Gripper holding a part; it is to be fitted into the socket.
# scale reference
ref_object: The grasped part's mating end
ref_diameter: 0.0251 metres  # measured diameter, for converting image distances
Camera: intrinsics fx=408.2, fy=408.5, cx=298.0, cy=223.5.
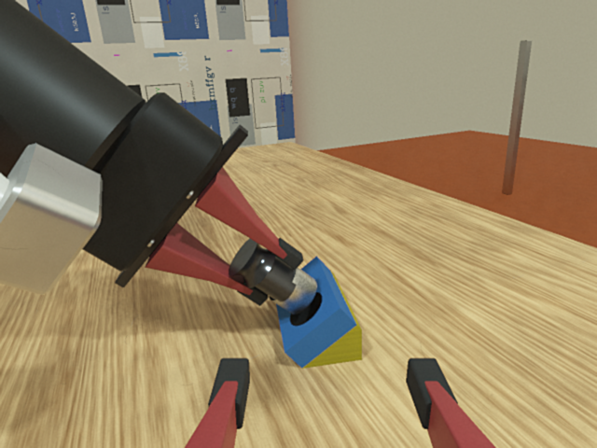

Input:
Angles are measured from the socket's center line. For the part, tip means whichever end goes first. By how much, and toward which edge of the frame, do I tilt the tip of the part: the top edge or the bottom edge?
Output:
9° toward the bottom edge
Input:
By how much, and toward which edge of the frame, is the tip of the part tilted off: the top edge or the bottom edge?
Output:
9° toward the top edge
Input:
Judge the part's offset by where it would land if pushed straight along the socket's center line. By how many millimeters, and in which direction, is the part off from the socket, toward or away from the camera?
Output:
4.0 mm away from the camera
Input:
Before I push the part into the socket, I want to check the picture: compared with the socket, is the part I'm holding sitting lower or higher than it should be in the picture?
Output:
higher
